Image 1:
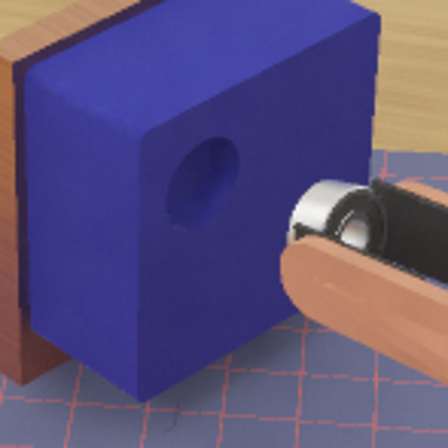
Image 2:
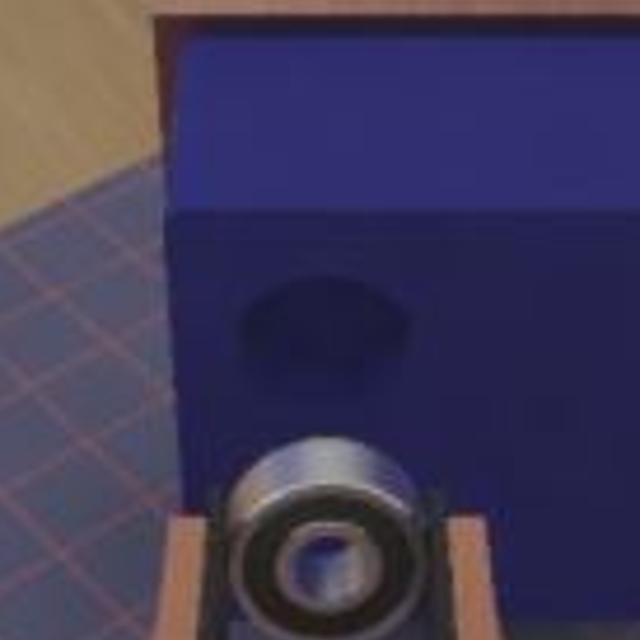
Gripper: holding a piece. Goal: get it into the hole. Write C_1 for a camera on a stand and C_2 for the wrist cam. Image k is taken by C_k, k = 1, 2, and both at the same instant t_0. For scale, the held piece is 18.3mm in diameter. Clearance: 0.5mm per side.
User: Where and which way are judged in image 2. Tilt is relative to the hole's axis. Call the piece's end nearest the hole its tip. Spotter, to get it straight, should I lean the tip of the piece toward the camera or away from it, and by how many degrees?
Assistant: Toward the camera, 14°
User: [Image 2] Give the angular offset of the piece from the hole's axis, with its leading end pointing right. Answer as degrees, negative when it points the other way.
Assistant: -2
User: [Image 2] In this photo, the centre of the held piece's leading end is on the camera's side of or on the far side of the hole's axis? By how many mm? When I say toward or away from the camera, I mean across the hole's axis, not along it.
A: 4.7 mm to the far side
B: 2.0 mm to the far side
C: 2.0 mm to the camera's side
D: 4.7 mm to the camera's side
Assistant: D
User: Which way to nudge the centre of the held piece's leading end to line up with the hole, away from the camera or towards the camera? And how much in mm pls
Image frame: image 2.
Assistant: 4.7 mm away
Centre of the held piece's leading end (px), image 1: [323, 230]
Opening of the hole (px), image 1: [202, 184]
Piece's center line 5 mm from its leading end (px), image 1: [345, 235]
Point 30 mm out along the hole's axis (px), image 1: [323, 252]
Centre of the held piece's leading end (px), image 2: [325, 524]
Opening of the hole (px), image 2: [325, 347]
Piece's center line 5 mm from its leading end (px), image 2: [327, 555]
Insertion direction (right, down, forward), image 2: [0.00, -0.67, 0.74]
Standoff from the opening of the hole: 29.6 mm
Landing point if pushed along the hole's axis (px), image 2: [325, 313]
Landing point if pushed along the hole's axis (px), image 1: [203, 163]
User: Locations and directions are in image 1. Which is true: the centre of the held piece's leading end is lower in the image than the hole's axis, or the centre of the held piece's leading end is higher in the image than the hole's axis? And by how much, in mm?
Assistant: 3.4 mm higher
